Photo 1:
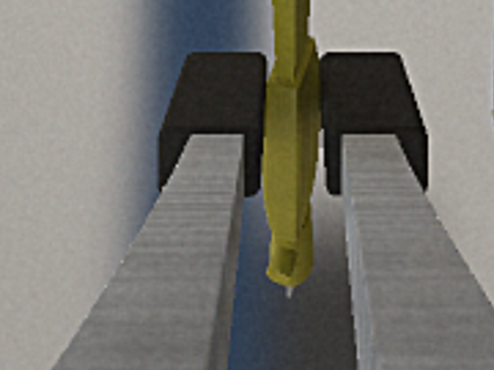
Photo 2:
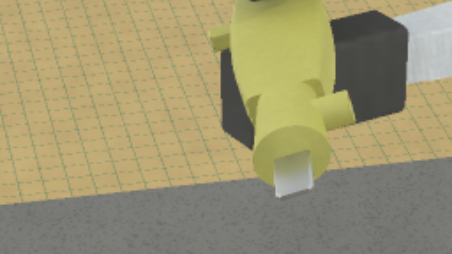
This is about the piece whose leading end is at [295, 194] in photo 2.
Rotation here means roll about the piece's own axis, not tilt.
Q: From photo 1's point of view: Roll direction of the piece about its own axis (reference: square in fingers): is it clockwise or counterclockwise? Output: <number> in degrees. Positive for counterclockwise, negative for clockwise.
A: -17.5
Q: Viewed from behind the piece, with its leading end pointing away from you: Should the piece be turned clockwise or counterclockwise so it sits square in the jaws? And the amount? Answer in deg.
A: counterclockwise, 17.5 deg
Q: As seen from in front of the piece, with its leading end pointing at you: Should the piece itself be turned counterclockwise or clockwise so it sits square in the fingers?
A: clockwise
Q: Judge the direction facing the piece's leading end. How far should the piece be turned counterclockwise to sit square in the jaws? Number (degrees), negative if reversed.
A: -17.5
